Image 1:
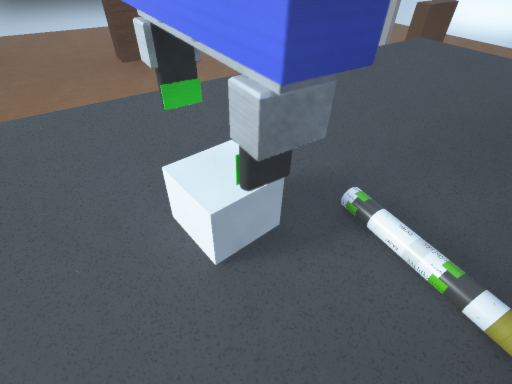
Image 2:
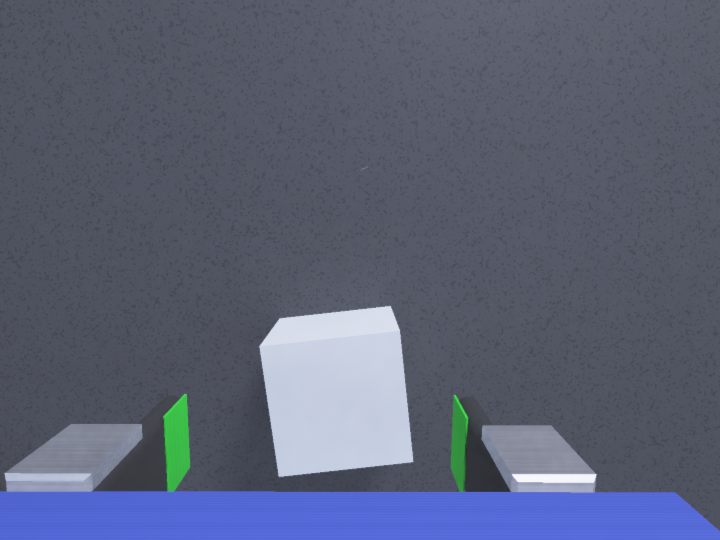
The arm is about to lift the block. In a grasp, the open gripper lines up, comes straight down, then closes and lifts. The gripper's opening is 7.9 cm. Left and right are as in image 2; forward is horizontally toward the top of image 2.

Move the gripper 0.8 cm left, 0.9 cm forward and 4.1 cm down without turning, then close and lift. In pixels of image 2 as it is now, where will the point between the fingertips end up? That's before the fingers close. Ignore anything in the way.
(308, 356)

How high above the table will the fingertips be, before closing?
2.6 cm

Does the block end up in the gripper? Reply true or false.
true

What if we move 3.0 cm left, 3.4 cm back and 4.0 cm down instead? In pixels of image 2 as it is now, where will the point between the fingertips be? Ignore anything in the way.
(256, 460)

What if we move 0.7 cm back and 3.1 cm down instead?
(327, 406)

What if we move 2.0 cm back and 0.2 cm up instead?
(321, 496)

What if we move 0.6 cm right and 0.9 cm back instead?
(342, 458)

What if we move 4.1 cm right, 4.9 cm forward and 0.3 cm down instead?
(458, 266)
